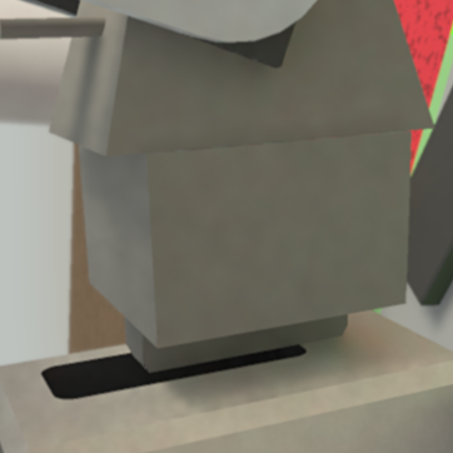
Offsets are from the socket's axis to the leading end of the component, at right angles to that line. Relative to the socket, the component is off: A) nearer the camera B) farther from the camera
B
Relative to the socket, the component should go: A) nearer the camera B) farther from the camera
A
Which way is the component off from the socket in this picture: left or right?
right
